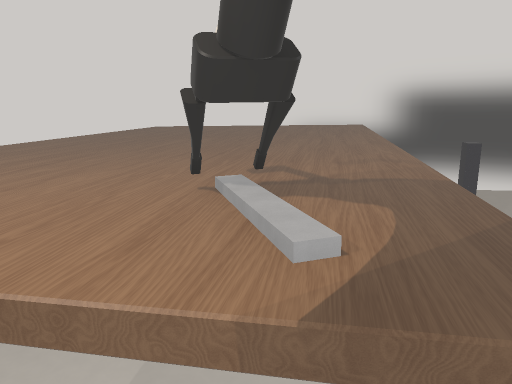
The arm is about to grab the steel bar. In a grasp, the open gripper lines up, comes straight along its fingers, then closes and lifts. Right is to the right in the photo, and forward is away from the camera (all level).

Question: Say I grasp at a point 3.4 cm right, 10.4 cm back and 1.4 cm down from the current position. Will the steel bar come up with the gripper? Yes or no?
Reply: Yes
